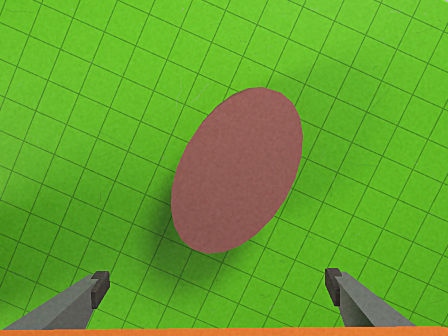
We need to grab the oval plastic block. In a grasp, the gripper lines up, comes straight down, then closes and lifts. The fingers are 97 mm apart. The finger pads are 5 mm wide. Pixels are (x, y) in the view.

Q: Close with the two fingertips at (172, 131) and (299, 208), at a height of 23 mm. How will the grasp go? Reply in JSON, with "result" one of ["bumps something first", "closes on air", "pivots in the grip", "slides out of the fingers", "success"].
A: {"result": "success"}
